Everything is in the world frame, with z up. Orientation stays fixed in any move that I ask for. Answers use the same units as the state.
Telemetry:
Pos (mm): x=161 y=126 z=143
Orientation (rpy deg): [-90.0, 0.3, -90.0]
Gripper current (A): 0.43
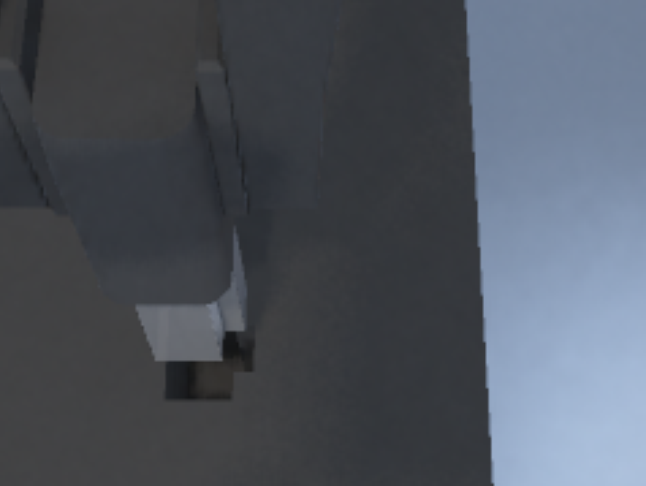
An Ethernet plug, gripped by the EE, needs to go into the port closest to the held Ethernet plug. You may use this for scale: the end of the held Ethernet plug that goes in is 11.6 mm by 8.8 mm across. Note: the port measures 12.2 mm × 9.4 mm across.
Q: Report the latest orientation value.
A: [-90.0, 0.3, -90.0]
